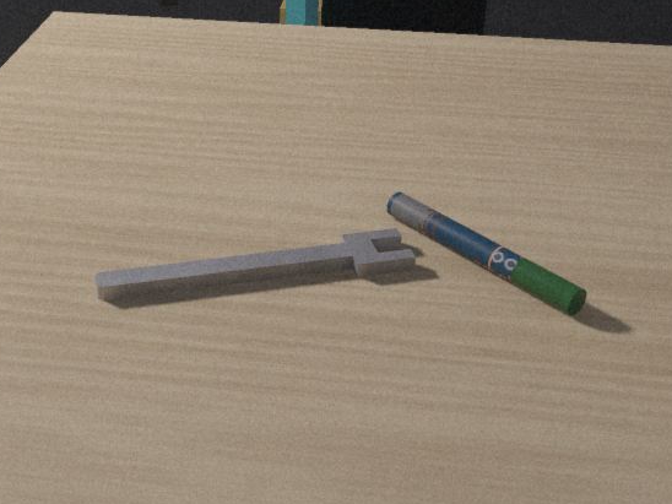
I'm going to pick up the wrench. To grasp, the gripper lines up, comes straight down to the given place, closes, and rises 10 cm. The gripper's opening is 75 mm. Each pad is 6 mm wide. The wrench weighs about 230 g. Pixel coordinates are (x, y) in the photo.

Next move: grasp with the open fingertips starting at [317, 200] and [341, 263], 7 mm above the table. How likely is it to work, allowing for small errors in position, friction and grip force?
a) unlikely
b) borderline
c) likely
b
